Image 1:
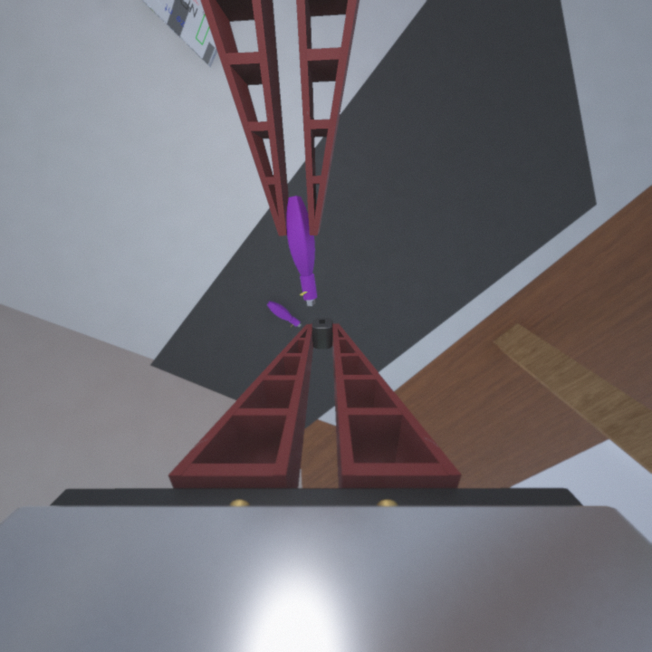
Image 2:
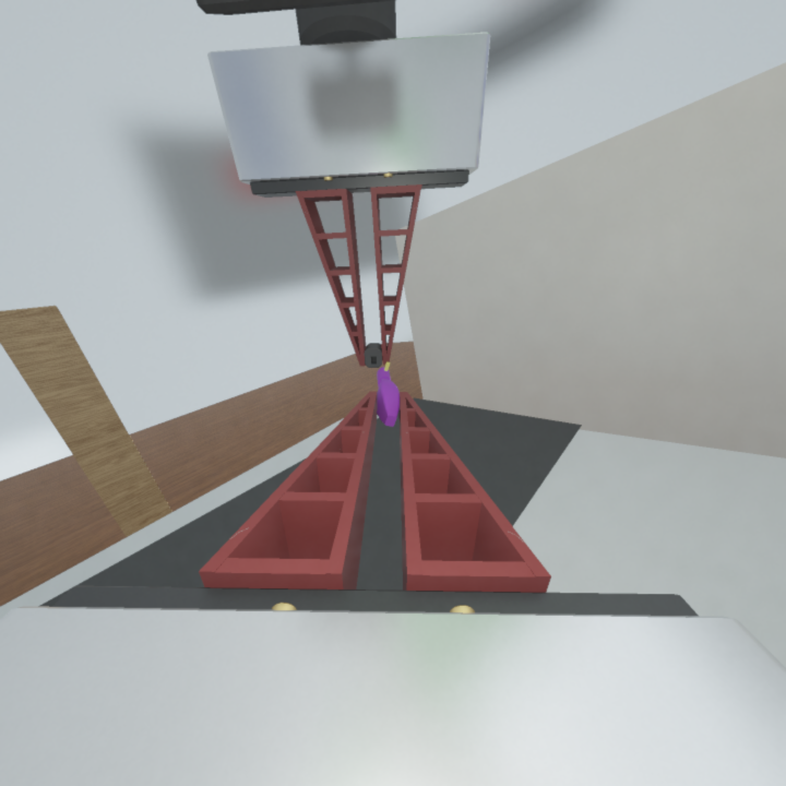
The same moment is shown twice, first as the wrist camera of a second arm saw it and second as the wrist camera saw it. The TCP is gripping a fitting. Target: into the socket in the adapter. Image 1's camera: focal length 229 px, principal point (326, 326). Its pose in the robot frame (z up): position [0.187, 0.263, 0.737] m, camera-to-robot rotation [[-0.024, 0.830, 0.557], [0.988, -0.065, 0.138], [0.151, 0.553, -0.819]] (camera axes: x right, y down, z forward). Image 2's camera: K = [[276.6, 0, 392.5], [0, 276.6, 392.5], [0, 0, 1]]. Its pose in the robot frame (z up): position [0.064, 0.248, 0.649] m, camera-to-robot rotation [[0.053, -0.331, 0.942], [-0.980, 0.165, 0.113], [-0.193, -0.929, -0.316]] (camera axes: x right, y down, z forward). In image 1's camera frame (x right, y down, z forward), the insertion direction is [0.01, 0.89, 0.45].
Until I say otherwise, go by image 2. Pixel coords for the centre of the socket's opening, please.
(373, 360)
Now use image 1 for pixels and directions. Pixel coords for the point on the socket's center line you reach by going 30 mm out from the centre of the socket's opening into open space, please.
(320, 277)
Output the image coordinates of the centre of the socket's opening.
(321, 321)
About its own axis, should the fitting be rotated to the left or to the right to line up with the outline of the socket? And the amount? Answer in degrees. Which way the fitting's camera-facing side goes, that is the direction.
Hard to tell from this view: probably between 6° left and 31° right. A closer look or another angle would help.
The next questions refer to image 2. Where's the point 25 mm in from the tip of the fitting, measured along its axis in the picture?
(385, 386)
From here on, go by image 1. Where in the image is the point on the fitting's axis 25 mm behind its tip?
(305, 267)
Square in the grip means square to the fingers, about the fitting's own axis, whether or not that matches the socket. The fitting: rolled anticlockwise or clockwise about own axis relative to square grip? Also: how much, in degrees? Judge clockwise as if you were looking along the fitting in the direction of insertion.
Unclear from this view: probably between 50° clockwise and 13° clockwise. A closer look or another angle would help.
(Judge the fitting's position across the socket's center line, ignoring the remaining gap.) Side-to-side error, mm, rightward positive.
-6.6 mm
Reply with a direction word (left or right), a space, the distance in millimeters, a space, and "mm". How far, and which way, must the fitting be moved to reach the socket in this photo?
right 6.6 mm
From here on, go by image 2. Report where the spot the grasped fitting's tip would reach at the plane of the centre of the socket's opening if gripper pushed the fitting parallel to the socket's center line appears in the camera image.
(383, 366)
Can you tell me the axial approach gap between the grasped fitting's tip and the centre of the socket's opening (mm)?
10.2 mm
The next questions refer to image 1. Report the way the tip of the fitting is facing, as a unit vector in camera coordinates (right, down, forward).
[0.12, 0.91, 0.39]
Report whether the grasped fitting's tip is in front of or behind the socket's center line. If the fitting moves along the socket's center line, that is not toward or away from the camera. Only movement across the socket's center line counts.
Behind
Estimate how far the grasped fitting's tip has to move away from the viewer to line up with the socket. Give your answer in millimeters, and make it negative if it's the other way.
-5.5
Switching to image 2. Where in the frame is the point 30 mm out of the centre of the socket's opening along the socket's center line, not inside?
(370, 375)
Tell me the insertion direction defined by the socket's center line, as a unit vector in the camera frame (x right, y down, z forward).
[0.01, -0.44, 0.90]
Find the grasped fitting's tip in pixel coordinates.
(382, 371)
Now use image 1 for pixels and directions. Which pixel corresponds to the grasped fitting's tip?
(311, 304)
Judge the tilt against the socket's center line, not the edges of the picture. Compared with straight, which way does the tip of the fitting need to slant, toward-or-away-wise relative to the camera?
Away from the camera
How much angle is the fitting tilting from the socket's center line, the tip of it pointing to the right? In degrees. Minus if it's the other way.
6
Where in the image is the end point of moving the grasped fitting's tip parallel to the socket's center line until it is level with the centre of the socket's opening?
(312, 318)
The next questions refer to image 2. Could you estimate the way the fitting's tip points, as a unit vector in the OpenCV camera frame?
[-0.10, -0.49, 0.87]
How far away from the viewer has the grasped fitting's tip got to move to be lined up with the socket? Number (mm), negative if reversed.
-3.5
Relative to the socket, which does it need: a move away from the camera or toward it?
toward
